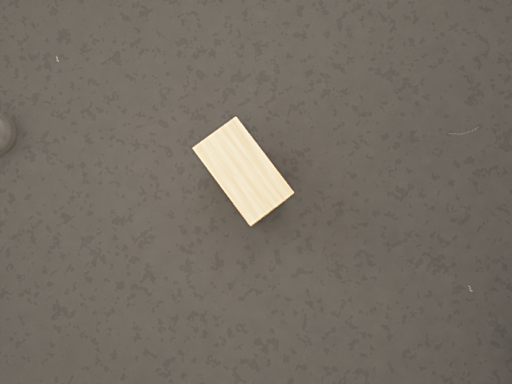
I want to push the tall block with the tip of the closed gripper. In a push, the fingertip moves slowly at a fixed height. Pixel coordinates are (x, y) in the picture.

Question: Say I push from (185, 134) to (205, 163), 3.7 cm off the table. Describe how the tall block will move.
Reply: It slides, and turns counterclockwise by about 15° (seen from above).

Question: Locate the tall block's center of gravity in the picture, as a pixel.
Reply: (244, 178)
